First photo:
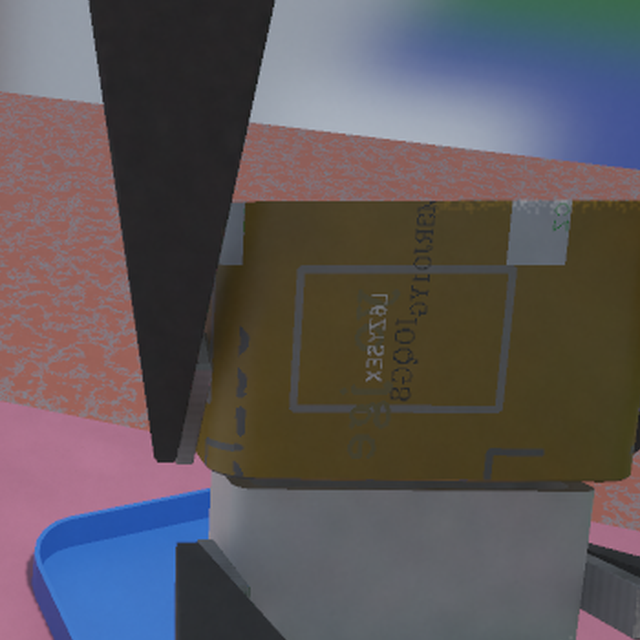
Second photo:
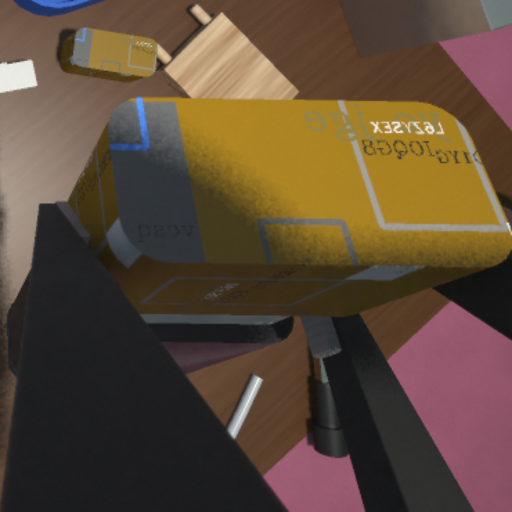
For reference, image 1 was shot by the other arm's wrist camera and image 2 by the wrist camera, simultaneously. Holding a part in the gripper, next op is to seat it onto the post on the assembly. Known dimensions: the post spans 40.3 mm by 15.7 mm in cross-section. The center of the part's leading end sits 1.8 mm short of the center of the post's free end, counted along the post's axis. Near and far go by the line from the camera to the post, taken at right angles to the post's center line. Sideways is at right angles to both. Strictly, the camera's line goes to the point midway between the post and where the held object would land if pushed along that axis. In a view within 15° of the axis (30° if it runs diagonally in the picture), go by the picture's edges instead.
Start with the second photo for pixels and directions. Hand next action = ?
It's lined up and straight, so guide it straight on.

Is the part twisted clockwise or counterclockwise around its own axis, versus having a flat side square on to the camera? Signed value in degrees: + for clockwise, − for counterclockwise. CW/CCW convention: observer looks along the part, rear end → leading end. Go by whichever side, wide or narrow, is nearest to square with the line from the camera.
35
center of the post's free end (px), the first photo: [390, 472]
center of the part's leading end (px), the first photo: [391, 457]
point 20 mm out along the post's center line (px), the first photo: [403, 304]
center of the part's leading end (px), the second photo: [211, 246]
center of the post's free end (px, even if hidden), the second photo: [207, 249]
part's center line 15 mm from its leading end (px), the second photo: [251, 215]
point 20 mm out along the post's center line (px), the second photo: [261, 207]
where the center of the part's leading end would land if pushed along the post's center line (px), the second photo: [207, 249]
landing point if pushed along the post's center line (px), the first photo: [390, 472]
